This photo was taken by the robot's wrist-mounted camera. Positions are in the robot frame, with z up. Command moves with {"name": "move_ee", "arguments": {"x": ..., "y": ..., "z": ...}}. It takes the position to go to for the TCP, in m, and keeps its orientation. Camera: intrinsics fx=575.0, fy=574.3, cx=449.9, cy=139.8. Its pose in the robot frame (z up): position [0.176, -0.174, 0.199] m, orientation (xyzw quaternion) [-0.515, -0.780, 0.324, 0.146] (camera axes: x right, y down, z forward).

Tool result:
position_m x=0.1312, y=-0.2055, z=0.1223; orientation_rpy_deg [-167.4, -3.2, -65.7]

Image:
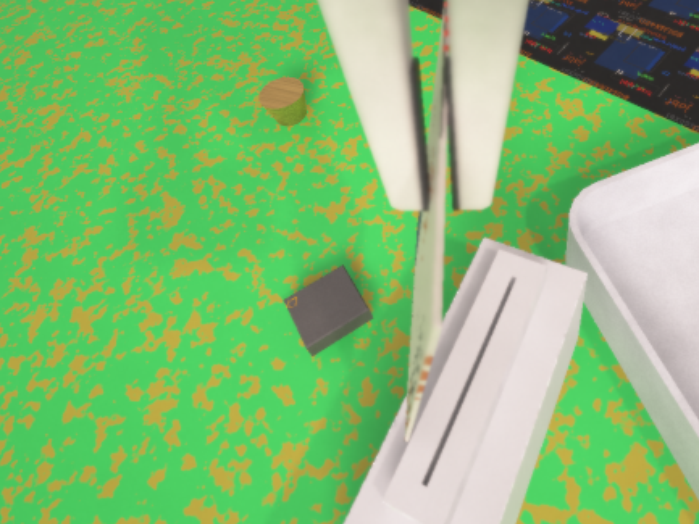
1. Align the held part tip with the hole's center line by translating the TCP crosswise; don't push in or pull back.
{"name": "move_ee", "arguments": {"x": 0.1345, "y": -0.1872, "z": 0.1223}}
